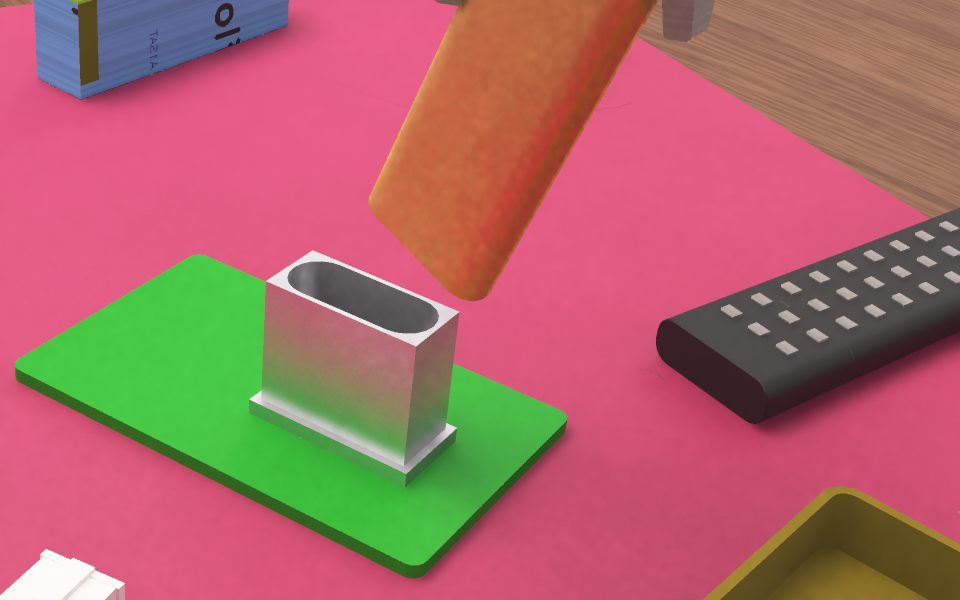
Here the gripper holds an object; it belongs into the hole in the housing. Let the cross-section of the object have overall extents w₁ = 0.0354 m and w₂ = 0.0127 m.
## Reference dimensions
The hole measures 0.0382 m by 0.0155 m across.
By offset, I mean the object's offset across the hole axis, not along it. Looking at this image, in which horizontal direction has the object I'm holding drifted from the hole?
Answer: To the right.
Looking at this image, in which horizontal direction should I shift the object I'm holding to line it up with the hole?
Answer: To the left.
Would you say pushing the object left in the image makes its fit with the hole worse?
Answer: No
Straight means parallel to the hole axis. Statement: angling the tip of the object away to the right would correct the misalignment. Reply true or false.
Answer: true
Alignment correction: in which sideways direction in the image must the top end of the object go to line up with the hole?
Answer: Left
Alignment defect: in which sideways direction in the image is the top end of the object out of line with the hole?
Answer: Right
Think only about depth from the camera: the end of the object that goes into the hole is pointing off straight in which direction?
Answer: Away from the camera
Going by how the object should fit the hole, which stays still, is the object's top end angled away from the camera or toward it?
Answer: The top end is angled 13 degrees toward the camera.
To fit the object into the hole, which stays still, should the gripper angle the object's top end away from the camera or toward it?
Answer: Angle the top end 13 degrees away from the camera.
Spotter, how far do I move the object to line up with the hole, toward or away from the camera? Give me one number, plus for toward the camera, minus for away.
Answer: -4.1 mm
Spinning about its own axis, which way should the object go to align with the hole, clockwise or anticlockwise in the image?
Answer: It should go anticlockwise.
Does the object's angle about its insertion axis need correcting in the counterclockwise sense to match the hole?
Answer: Yes.
